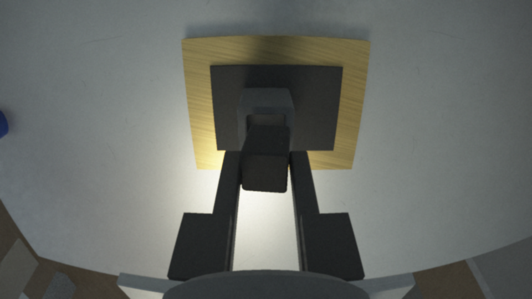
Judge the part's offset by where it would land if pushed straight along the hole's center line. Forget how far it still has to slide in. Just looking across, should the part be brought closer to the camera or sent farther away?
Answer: closer
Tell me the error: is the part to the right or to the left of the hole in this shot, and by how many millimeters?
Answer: To the right, 3 millimeters
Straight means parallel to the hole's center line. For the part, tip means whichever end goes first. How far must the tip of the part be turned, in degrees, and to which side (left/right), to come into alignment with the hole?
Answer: 6.0 degrees, left
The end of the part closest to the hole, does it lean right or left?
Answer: It leans right.
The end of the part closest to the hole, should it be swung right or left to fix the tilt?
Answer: It should be swung left.
